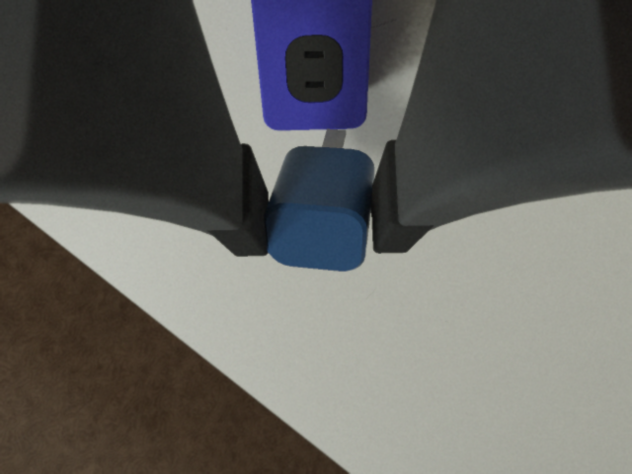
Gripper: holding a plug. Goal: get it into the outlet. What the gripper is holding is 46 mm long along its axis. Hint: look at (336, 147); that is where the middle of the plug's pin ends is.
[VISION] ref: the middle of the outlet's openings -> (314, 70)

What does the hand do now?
Tilt the plug's tail end 9° to the right, pivoting on its tip. Shift the plug 0.68 cm to the left and 0.20 cm nearer to the camera. Then guide it straight in.
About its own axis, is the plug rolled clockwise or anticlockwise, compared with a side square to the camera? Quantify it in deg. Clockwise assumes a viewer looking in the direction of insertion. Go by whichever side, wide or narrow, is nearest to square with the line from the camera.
anticlockwise, 11°
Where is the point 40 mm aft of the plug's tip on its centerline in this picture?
(317, 226)
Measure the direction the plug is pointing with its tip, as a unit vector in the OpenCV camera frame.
[0.16, -0.66, 0.73]
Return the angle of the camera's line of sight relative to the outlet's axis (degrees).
25°
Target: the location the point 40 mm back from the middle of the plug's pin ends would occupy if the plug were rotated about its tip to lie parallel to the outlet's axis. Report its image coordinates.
(342, 228)
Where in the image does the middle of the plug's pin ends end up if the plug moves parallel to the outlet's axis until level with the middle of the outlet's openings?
(331, 74)
